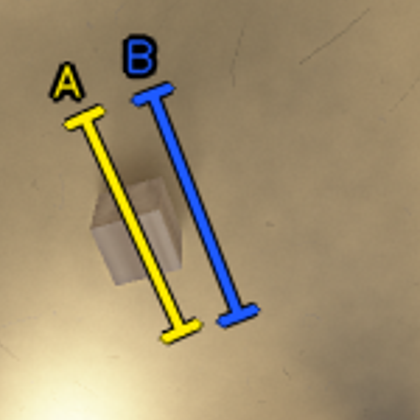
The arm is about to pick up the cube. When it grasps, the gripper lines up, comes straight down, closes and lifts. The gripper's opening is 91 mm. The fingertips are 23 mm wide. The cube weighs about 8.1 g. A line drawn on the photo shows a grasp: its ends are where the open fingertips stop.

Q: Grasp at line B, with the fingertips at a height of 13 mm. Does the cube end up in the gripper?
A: No.
